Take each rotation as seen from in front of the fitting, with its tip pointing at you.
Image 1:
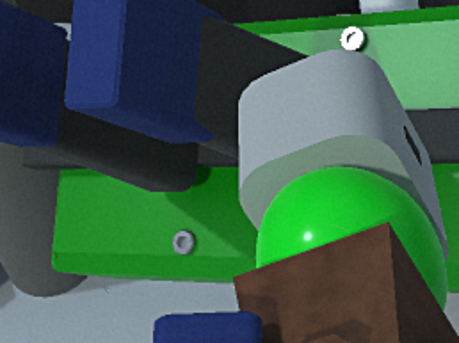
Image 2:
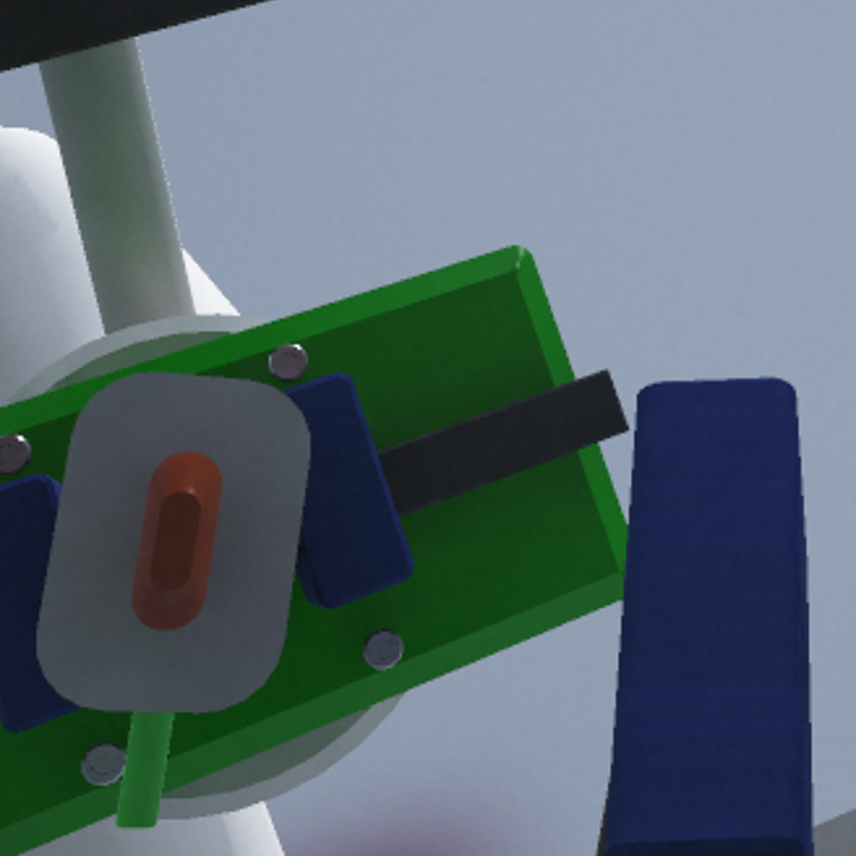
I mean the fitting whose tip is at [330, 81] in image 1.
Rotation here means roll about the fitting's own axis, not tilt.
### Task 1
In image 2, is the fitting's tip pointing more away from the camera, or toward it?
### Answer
Toward

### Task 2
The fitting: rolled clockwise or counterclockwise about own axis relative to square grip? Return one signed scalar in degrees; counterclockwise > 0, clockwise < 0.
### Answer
-25

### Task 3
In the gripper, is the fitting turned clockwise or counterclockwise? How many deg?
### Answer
Clockwise, 25°
